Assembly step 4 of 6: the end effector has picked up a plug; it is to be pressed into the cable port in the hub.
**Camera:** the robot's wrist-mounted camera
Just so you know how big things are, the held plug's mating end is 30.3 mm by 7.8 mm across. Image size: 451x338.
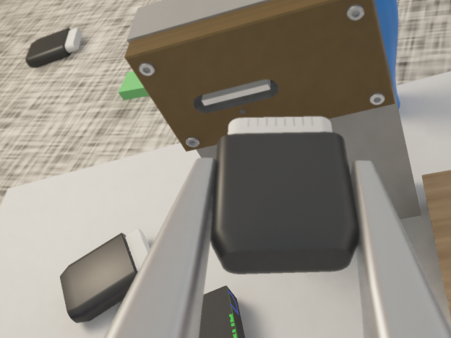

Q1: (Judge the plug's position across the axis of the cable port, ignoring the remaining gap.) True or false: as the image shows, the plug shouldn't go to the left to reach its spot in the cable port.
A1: False
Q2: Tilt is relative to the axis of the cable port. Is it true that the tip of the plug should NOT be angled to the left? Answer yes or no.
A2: yes
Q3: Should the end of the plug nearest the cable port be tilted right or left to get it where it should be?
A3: right
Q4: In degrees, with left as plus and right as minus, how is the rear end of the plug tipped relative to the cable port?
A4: -2.1°
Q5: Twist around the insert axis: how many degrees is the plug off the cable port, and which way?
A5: 18.3°, clockwise
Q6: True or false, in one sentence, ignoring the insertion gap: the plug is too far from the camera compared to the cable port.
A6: False, it is not too far from the camera.
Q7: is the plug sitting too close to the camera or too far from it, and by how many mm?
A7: too close to the camera, 11.4 mm
